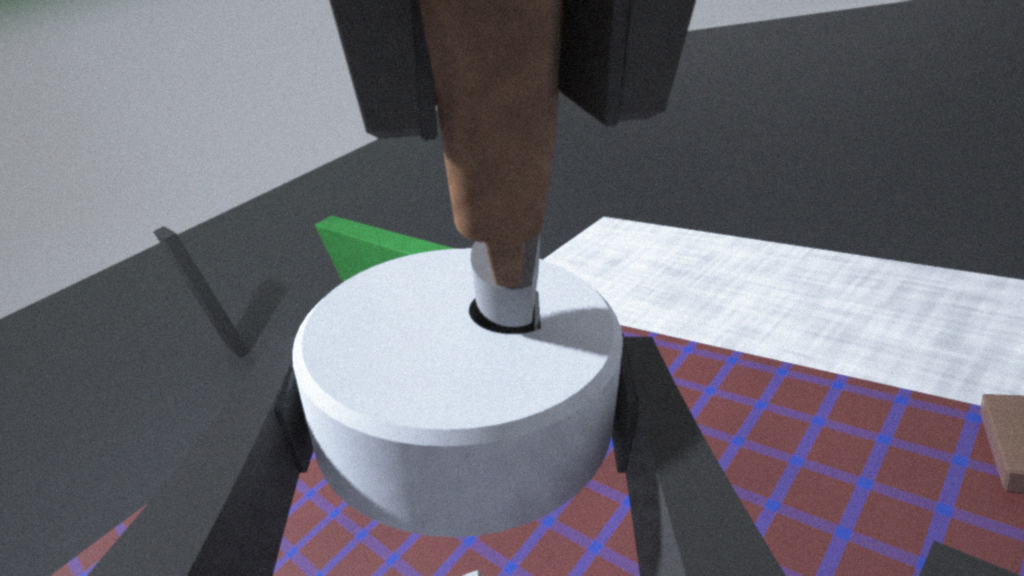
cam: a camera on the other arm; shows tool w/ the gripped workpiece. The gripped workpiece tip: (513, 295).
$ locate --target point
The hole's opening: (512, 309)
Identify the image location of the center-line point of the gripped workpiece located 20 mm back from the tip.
(509, 188)
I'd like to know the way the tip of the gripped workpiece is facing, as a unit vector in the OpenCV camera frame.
[0.03, 0.57, 0.82]
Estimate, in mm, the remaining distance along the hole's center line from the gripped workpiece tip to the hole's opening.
3.3 mm
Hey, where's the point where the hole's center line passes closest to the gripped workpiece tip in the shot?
(512, 288)
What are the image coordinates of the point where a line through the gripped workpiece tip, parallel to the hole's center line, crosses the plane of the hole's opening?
(513, 316)
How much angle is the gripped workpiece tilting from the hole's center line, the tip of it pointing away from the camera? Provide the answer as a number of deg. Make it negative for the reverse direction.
24
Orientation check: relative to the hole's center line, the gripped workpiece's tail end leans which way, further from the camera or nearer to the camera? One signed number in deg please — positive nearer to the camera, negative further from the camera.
24
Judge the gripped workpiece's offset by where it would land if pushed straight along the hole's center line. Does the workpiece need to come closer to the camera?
No.
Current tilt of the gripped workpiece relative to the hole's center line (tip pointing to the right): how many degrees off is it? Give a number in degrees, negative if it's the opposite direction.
1
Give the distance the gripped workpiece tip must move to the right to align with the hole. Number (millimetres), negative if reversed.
-0.2
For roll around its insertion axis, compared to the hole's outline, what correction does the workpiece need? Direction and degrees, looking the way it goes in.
Counterclockwise 8°
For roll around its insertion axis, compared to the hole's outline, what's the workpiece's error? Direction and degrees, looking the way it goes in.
Clockwise 8°
